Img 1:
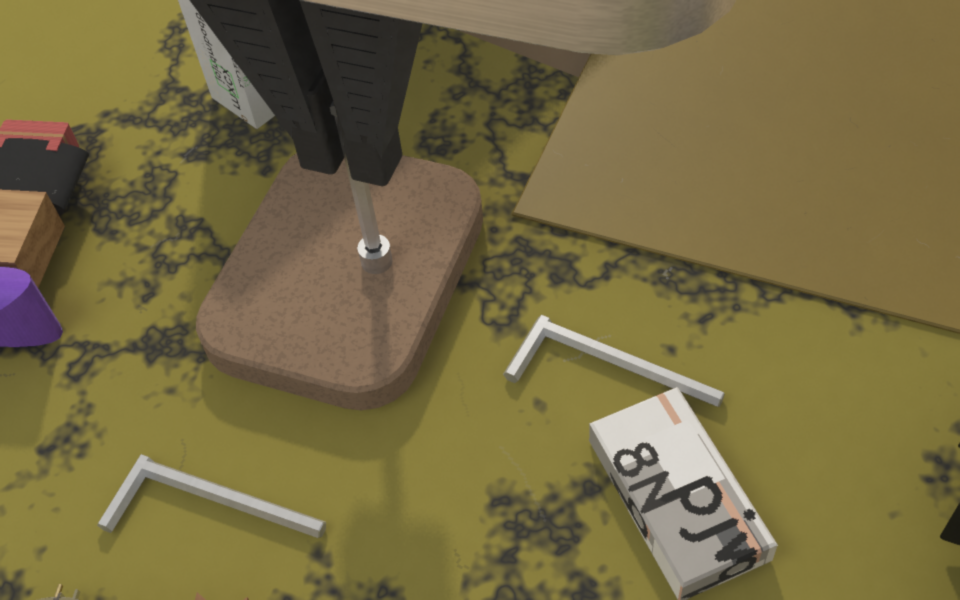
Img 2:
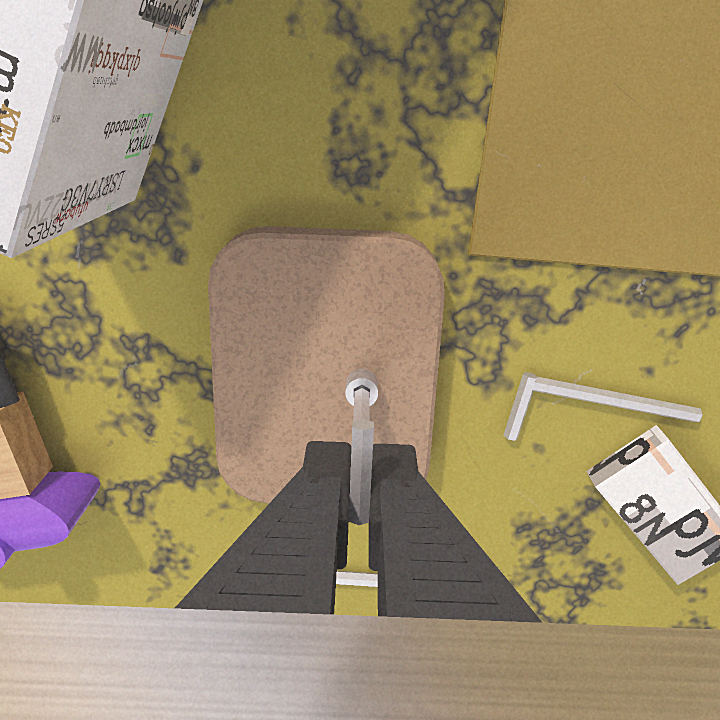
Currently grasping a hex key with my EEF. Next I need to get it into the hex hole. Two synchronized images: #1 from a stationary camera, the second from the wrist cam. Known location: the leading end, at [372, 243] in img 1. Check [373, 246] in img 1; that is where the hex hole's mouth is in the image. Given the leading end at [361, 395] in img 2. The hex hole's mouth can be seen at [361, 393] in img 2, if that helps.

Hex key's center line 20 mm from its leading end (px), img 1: [359, 183]
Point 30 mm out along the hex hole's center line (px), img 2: [360, 463]
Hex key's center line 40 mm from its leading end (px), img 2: [359, 499]
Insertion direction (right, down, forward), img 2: [0.01, -0.38, 0.93]
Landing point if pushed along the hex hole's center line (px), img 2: [361, 393]
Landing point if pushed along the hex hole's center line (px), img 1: [373, 246]
